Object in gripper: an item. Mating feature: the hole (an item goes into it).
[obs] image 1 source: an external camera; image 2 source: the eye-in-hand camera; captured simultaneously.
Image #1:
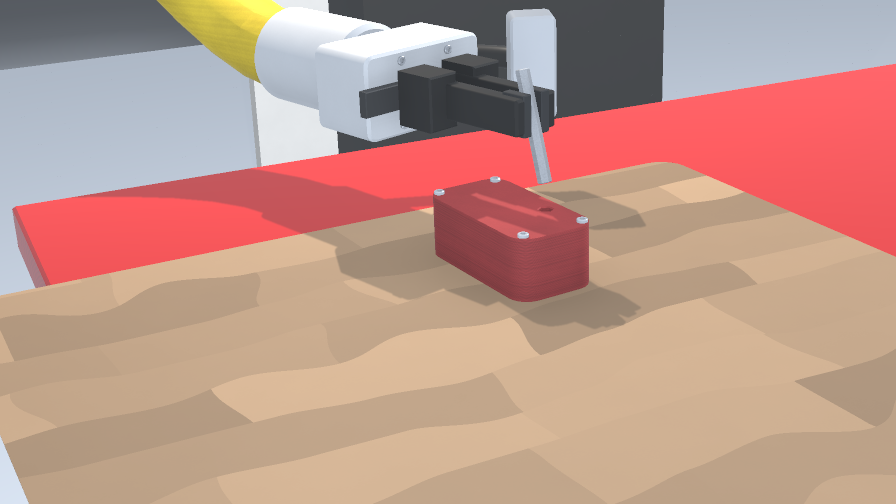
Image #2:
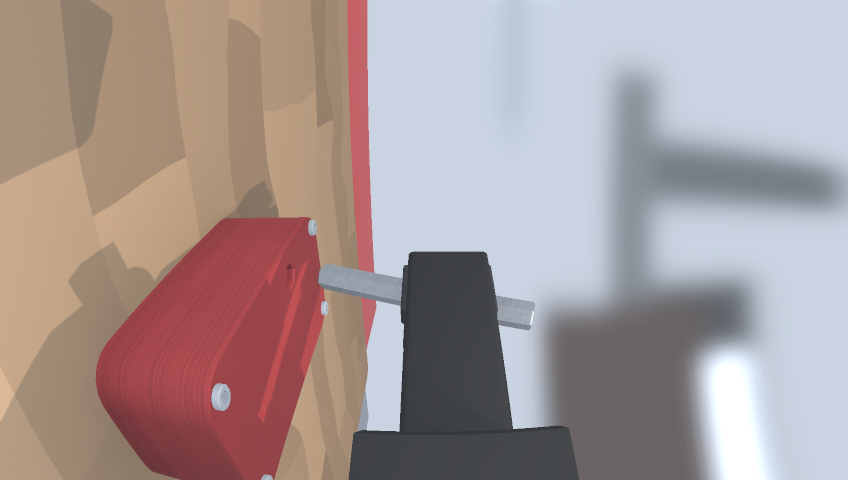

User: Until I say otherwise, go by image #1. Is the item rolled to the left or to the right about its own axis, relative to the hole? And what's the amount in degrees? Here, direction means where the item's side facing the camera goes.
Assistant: Unclear from this view: probably between 9.0° left and 21.0° right. I'd look again from closer, or from another side.
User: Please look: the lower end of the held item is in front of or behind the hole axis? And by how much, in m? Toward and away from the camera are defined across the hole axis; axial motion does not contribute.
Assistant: Behind, 0.0060 m
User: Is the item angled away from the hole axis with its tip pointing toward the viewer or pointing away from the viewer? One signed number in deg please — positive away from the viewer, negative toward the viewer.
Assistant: -13.3
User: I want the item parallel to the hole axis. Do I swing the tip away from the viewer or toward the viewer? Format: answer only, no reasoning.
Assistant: Away
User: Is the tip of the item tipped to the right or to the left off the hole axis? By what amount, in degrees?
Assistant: Right, 10.7°
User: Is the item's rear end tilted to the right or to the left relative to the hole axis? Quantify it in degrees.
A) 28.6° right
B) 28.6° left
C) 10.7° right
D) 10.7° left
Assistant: D
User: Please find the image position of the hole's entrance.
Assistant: (545, 208)
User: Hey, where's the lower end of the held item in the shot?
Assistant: (545, 182)
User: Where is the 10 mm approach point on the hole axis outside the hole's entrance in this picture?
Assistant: (545, 190)
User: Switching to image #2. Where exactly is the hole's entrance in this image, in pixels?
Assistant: (290, 275)
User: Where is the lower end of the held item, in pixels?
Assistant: (323, 275)
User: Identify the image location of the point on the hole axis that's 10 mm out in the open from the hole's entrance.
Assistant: (321, 276)
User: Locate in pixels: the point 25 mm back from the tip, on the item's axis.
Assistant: (404, 292)
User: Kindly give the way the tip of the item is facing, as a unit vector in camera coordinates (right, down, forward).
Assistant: [-0.96, -0.15, 0.25]
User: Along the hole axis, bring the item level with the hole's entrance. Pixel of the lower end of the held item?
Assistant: (284, 274)
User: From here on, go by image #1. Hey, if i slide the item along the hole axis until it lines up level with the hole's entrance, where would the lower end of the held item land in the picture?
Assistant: (545, 205)
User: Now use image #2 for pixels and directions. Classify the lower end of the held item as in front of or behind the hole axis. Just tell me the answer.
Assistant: In front
